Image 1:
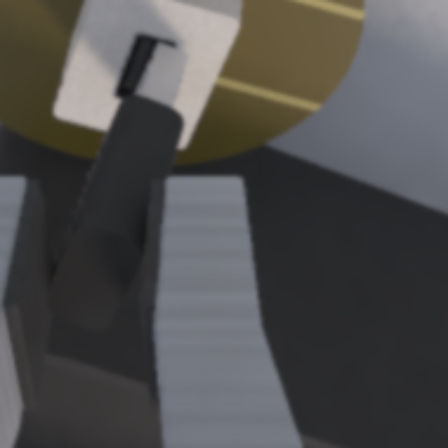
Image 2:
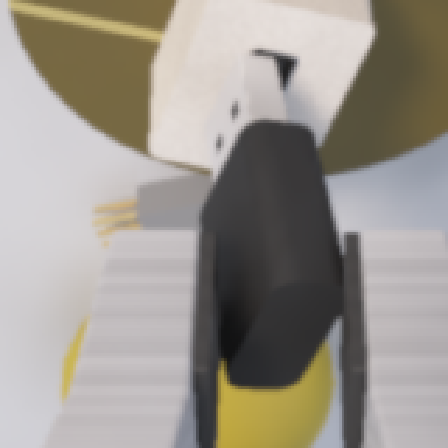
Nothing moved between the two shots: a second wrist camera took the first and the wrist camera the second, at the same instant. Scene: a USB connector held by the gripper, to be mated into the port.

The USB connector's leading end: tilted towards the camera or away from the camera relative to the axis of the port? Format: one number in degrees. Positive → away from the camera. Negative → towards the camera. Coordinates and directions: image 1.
1
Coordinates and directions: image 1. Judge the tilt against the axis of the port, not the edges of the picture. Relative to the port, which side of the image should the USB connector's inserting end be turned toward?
Left
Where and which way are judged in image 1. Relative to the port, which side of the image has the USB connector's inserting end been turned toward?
Right
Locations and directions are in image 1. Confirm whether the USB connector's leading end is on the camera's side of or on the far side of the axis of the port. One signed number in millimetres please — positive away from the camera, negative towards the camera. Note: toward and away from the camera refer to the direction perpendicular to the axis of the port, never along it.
0.4
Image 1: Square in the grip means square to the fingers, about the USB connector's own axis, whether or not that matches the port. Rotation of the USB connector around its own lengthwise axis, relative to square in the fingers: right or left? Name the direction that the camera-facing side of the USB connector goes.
right
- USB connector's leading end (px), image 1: x=160, y=77
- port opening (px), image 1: x=143, y=70
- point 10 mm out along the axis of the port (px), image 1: x=133, y=128
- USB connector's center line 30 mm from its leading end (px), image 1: x=96, y=265
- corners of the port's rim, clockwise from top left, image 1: x=137, y=32, x=176, y=42, x=149, y=106, x=112, y=96
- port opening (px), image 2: x=259, y=93
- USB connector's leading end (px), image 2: x=239, y=91
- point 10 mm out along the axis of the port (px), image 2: x=262, y=159
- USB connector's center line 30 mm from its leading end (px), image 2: x=283, y=320
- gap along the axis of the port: 0.4 mm
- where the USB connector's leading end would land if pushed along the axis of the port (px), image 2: x=238, y=88
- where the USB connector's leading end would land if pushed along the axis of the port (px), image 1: x=161, y=75
